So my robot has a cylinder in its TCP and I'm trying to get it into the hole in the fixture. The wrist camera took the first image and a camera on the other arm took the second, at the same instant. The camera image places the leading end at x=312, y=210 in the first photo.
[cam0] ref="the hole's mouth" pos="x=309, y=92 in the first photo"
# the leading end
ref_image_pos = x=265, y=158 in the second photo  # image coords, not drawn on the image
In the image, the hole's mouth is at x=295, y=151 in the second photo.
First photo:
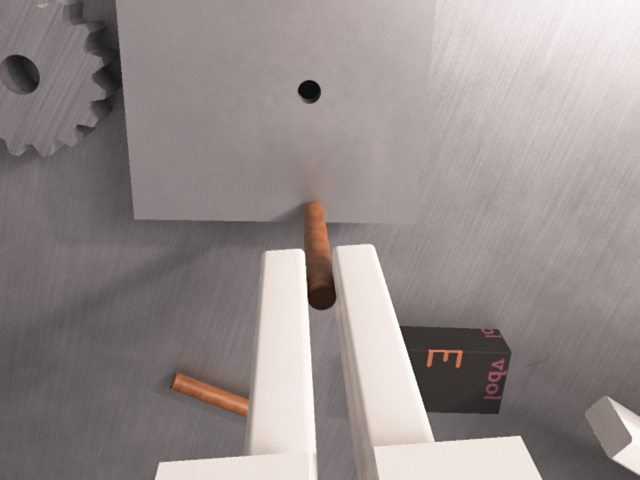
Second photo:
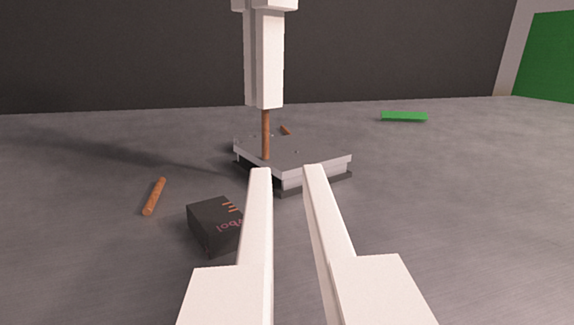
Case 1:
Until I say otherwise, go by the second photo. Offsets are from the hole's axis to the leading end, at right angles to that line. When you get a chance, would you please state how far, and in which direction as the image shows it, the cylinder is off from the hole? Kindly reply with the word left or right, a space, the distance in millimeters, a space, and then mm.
left 31 mm
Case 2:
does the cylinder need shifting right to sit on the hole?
yes
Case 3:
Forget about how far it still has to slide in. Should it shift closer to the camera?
No
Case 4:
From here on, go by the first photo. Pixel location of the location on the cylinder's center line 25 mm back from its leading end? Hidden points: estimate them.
x=315, y=239
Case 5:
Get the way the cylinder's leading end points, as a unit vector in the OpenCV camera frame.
[-0.05, -0.39, 0.92]
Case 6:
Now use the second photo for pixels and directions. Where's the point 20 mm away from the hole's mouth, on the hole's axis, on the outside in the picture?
x=296, y=133
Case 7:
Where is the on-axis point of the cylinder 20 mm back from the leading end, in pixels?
x=265, y=138
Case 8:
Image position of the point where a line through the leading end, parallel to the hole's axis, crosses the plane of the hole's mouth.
x=265, y=159
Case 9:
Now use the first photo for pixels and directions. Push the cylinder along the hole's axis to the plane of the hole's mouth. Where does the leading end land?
x=312, y=209
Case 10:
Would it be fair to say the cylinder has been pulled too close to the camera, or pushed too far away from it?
pushed
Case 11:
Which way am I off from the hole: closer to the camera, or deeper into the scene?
Deeper into the scene.
